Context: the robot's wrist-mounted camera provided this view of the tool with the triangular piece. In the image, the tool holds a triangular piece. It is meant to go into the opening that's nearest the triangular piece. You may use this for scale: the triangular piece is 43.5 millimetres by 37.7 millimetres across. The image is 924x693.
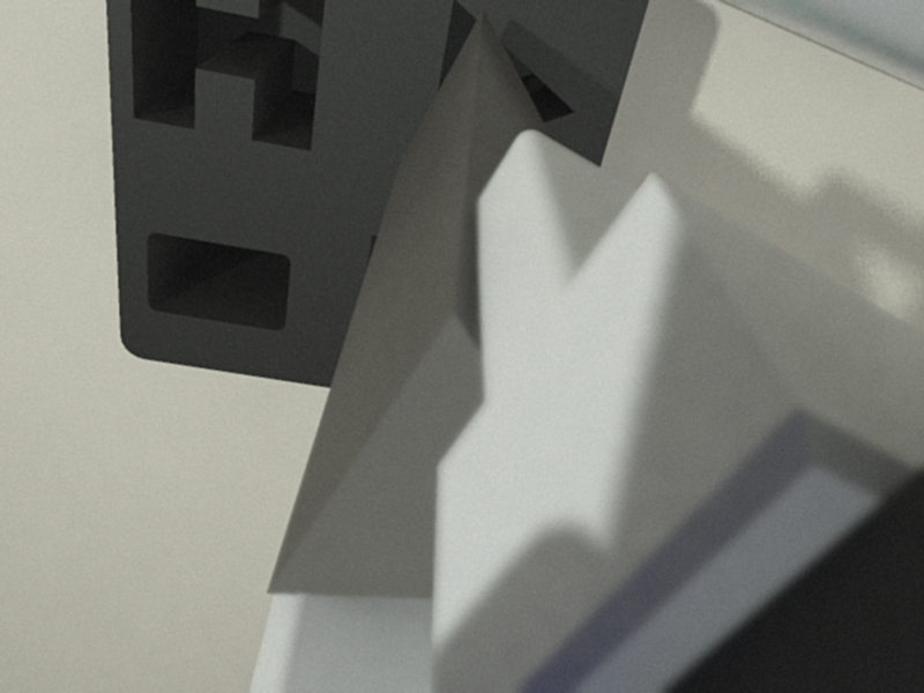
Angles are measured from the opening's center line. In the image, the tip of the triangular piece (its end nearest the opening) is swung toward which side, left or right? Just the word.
right
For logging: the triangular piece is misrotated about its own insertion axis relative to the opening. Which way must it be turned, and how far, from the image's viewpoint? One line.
counterclockwise 19 degrees
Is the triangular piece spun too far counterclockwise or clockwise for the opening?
Clockwise
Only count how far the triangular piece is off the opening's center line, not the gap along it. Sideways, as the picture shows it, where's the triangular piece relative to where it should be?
Too far left
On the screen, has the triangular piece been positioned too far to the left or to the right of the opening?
It has been positioned too far to the left.
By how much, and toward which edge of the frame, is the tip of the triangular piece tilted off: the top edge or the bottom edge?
2° toward the top edge
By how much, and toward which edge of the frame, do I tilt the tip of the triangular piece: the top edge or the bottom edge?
2° toward the bottom edge
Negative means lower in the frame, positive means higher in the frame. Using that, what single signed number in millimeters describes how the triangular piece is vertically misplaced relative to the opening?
-1.7 mm
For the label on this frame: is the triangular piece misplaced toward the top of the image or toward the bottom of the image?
Bottom
